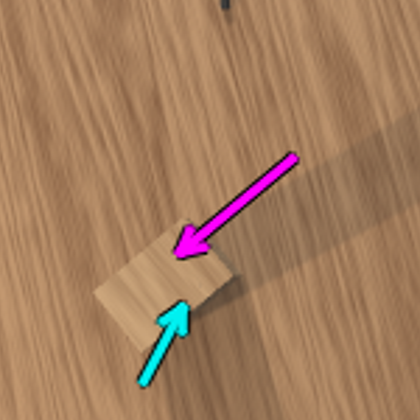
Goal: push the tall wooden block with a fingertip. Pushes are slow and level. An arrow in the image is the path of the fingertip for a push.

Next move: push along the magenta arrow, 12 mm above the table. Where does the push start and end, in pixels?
From (293, 158) to (180, 252)

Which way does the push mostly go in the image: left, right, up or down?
left

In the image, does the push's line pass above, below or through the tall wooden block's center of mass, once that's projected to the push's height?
Above it

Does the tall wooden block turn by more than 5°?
Yes
